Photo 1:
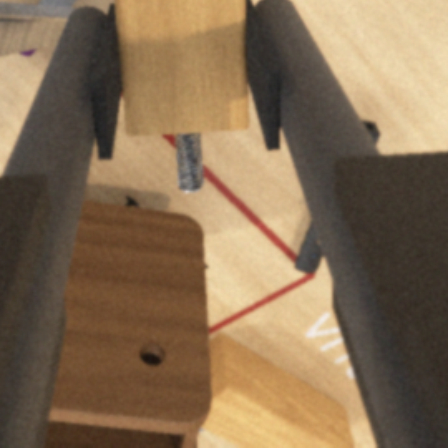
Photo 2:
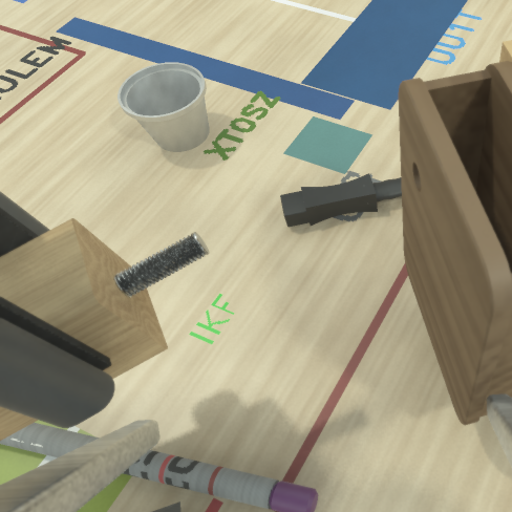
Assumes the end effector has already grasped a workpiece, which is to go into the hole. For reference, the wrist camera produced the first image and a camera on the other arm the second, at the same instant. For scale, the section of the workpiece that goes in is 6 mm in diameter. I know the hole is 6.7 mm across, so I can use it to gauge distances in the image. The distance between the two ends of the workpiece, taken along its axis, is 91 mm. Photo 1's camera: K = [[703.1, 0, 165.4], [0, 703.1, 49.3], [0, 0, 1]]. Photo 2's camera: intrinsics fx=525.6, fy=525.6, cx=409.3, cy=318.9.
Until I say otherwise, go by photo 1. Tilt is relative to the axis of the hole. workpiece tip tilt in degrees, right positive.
15
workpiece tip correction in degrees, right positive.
-15
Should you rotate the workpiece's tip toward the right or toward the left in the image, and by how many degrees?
Toward the left, 15°
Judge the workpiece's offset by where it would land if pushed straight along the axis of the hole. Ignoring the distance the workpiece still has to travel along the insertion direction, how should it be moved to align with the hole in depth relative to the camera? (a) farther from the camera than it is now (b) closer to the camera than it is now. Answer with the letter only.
b
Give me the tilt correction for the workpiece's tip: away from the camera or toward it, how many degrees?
Away from the camera, 7°
